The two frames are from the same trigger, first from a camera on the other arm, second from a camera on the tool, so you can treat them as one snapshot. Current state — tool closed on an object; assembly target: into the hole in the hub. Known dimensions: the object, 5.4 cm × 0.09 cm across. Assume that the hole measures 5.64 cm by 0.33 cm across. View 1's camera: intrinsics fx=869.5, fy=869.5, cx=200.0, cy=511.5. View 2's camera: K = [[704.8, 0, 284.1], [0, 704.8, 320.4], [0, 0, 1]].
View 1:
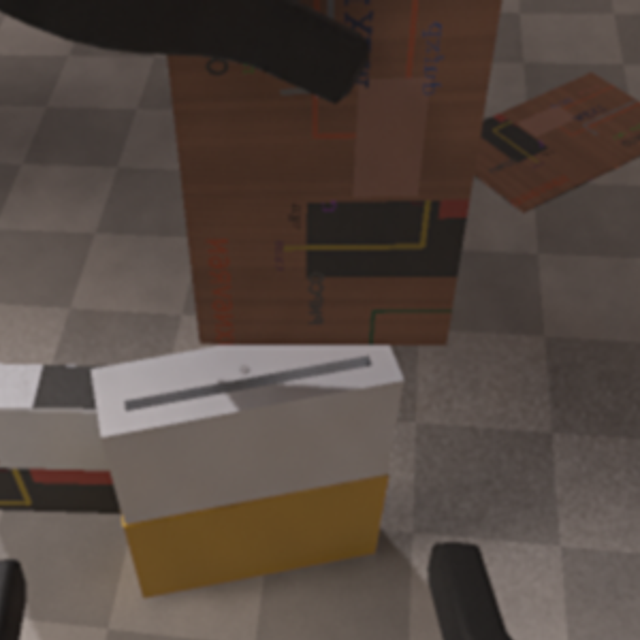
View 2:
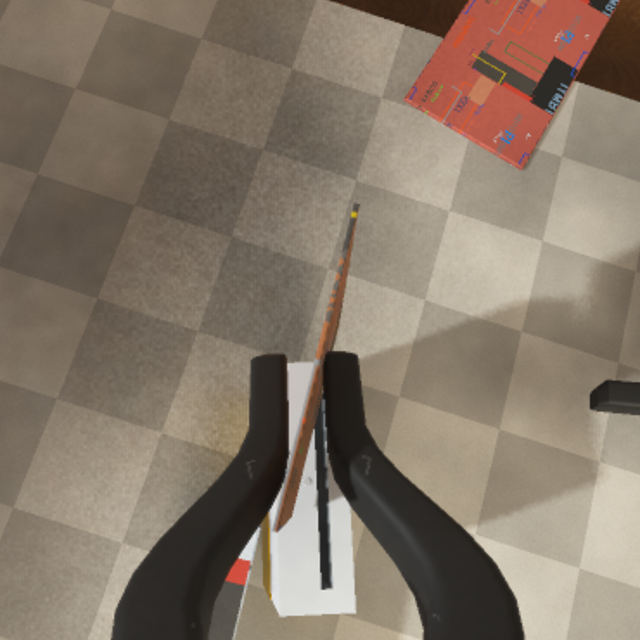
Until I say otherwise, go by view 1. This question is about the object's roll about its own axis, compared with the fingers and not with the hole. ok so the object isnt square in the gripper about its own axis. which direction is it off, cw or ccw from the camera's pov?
cw
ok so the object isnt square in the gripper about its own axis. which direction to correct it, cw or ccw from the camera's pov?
ccw
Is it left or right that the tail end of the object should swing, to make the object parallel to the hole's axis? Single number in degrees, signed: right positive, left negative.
1
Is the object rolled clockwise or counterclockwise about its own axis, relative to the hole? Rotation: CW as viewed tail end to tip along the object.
Clockwise
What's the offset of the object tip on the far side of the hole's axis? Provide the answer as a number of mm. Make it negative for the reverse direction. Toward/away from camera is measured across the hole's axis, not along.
6.1
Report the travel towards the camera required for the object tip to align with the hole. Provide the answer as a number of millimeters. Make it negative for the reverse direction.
6.1
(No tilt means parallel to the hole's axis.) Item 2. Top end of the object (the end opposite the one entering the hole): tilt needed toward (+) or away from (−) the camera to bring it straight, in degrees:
7°
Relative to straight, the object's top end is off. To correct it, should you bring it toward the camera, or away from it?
toward
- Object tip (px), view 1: (320, 344)
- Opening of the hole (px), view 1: (248, 383)
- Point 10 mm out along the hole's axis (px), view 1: (247, 352)
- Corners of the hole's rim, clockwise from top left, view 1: (123, 400), (368, 355), (372, 365), (125, 411)
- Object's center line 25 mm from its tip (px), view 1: (322, 245)
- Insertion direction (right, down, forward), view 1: [0.07, 0.55, 0.83]
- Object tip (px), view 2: (314, 418)
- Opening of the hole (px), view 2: (322, 481)
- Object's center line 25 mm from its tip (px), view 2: (315, 407)
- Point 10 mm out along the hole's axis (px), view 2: (327, 480)
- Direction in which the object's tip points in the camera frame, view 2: [0.04, 0.24, 0.97]
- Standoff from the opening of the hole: 5.7 mm
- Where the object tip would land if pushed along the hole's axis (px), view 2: (312, 420)
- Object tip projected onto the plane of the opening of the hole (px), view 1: (319, 362)
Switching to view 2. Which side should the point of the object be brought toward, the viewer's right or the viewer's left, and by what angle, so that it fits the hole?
The viewer's left, 7°
